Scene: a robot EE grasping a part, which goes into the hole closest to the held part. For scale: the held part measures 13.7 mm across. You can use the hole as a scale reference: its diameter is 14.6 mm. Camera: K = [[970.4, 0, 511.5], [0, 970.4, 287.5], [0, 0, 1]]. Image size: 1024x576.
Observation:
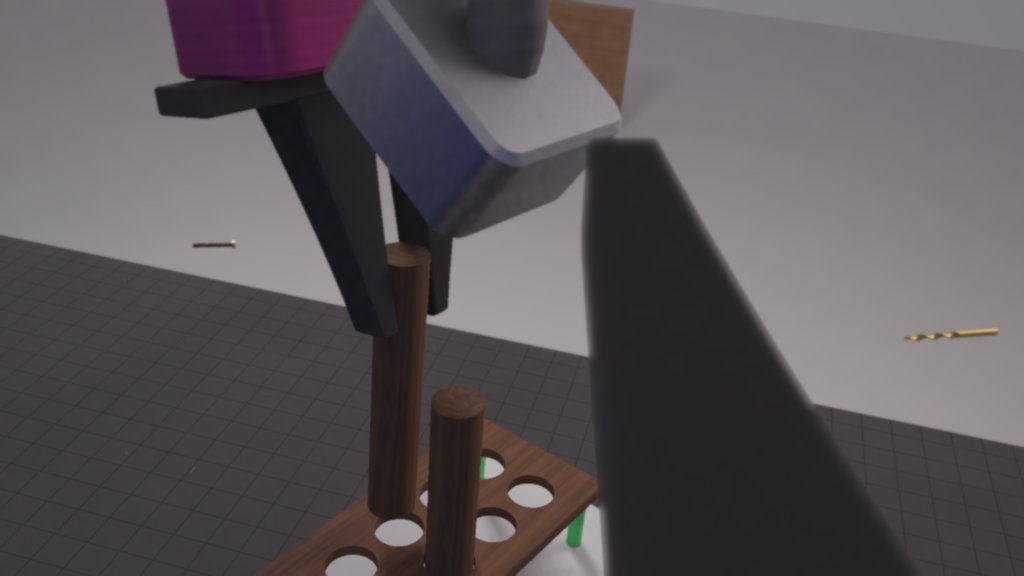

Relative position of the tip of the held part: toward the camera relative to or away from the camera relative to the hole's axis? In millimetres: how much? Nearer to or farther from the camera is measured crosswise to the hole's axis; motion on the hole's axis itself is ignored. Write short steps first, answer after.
Tip at [391, 503], hole at [399, 527]
Gap along the axis ≈ 7.6 mm
Pushed straight in, it lands at [391, 523]
Its miss has a component of 4.6 px away from the camera
Scale that way ≈ 2.45 px/mm
Offset = 4.6 / 2.45 = 1.9 mm
Answer: away, 1.9 mm

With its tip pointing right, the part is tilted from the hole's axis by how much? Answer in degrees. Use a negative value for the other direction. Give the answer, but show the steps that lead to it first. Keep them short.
Tip at [391, 503]
50 mm back along its center line: [398, 357]
If it were straight, that would be at [393, 360]
The difference has a component of 5.0 px right
At about 3.82 px/mm, that's 5.0 / 3.82 = 1.3 mm
Its rear end leans asin(1.3 / 50) = 1° that way, so its tip points left
Answer: -1

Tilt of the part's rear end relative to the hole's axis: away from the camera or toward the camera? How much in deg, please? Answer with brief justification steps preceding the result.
Tip at [391, 503]
50 mm back along its center line: [398, 357]
If it were straight, that would be at [393, 360]
The difference has a component of 3.6 px away from the camera
At about 2.16 px/mm, that's 3.6 / 2.16 = 1.7 mm
Its rear end leans asin(1.7 / 50) = 2° that way, so its tip points toward the camera
Answer: away, 2°
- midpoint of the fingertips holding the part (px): [402, 322]
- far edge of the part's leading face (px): [391, 488]
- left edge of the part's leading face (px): [367, 503]
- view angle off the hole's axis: 46°
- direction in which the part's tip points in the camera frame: [-0.09, 0.88, 0.47]
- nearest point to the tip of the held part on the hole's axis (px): [399, 508]
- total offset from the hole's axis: 3.0 mm
